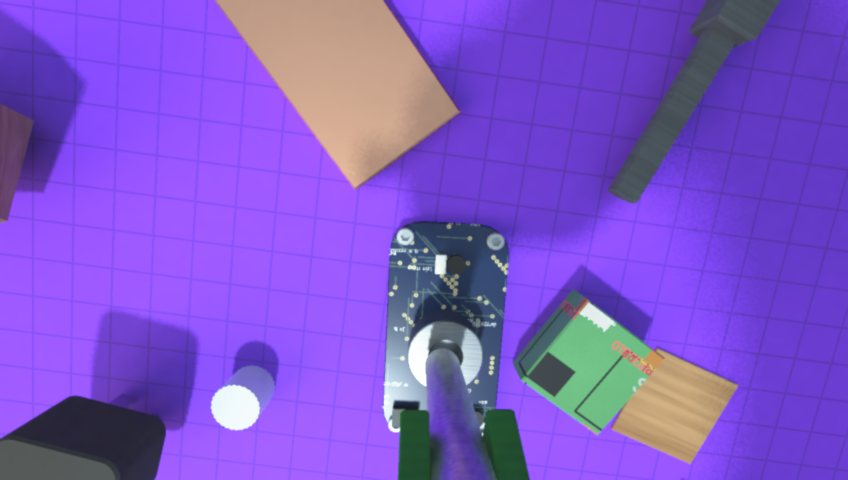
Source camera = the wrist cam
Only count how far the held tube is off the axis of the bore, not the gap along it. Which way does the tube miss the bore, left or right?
left

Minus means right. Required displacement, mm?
-1.5 mm

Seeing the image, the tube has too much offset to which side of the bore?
The left

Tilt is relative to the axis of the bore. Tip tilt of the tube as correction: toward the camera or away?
As correction, the tip should be tilted 7° toward the camera.

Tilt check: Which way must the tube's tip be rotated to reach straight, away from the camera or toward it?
The tip must be rotated 7° toward the camera.
